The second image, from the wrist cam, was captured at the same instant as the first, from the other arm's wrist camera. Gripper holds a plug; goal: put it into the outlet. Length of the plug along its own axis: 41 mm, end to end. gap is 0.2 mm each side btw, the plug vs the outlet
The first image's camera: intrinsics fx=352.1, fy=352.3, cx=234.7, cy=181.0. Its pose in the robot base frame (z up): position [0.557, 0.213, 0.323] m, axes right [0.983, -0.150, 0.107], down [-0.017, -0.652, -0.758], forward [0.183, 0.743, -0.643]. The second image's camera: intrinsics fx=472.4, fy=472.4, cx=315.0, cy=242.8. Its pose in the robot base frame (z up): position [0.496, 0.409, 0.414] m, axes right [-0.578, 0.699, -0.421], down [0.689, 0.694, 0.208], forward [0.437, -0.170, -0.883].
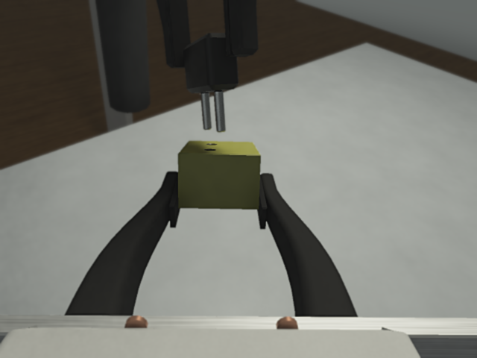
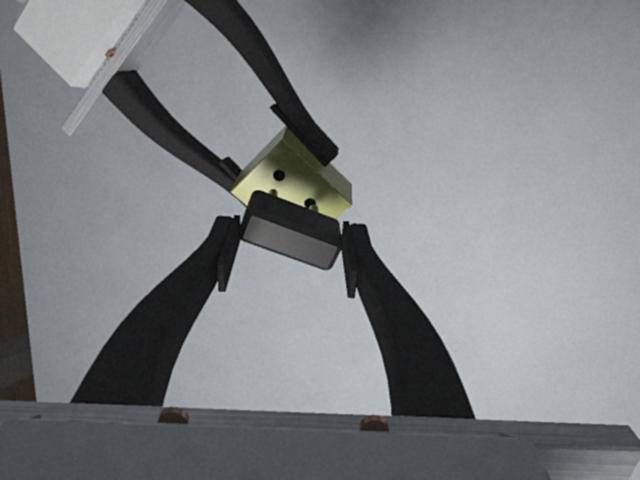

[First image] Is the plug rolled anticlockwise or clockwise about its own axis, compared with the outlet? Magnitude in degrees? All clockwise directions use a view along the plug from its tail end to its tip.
Anticlockwise, 22°
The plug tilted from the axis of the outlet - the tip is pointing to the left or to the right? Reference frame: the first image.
Right
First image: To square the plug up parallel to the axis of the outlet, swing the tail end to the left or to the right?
Right
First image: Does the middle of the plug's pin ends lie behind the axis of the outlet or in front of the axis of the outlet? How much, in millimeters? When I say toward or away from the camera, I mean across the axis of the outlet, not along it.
Behind, 1.5 mm
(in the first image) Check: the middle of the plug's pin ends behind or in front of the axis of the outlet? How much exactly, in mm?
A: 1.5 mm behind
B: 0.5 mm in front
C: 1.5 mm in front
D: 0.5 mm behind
A
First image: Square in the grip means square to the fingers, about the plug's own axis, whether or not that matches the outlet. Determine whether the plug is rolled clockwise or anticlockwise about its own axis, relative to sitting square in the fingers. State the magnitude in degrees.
Clockwise, 19°
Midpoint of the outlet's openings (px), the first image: (211, 146)
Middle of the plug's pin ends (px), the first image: (214, 130)
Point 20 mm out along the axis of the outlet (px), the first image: (211, 103)
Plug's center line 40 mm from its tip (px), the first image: (207, 41)
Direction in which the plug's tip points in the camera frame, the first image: [0.06, 0.97, 0.23]
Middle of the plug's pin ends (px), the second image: (293, 201)
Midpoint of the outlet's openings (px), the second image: (294, 189)
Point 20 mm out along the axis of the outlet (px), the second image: (290, 209)
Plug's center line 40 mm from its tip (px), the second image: (290, 242)
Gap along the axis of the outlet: 7.6 mm
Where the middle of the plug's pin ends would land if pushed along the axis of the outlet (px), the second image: (295, 194)
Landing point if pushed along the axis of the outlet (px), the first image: (213, 146)
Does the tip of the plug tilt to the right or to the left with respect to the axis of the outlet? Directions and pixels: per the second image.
Left
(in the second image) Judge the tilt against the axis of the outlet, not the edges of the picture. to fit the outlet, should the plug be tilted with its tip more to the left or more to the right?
right
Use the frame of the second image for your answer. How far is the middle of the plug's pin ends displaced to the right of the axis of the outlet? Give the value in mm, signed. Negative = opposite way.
0.7
